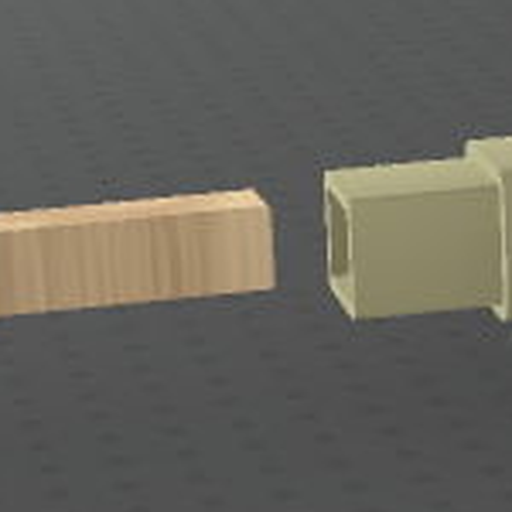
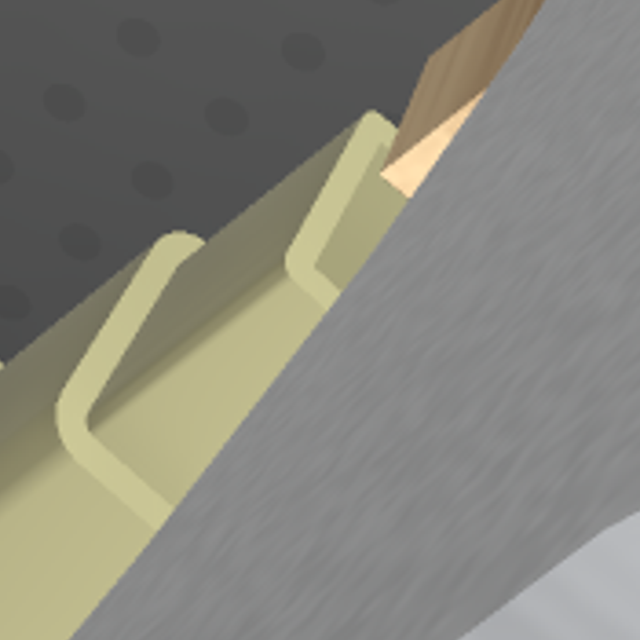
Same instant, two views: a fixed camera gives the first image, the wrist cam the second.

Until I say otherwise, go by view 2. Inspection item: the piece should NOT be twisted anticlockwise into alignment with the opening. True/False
True
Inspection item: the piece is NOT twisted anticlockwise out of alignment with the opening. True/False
False
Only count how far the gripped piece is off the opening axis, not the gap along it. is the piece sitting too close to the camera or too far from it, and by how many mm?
too close to the camera, 3.8 mm
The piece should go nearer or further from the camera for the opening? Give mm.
Further, 3.8 mm.
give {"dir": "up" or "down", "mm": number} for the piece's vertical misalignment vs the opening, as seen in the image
{"dir": "up", "mm": 2.6}
